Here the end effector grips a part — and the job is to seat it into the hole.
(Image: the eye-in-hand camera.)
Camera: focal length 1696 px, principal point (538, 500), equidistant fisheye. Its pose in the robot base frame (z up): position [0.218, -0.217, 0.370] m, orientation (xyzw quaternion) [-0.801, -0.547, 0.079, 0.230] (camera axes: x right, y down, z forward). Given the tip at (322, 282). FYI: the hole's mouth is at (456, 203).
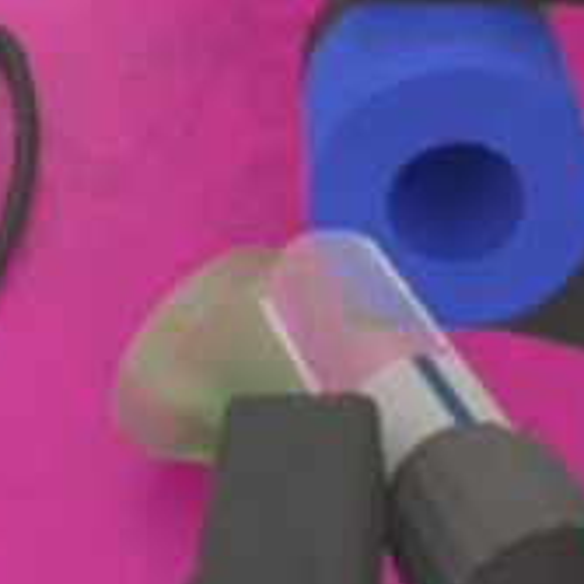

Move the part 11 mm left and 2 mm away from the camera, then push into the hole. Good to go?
Not yet. That move goes the wrong way. Tilt the part's rear end 15.7° left, pivoting on its tip. Shift the part 11 mm right and 2 mm away from the camera. Then slide it straight in.
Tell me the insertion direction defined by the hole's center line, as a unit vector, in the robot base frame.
[-0.87, 0.28, -0.40]
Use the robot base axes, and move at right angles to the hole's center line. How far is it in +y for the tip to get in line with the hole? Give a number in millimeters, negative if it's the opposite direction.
11
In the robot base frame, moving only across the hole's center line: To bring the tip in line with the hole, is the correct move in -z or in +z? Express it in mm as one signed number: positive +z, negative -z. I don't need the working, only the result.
-1
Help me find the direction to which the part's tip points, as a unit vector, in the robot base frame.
[-0.89, 0.01, -0.45]
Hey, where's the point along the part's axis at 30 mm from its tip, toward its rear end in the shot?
(469, 502)
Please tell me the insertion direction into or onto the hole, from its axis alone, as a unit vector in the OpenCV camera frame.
[-0.14, -0.64, 0.76]
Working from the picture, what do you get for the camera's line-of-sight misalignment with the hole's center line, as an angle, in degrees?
30.2°
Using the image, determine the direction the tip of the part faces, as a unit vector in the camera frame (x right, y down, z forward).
[-0.40, -0.55, 0.73]
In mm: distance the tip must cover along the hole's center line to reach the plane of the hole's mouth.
13 mm
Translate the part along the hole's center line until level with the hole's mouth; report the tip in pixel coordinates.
(317, 197)
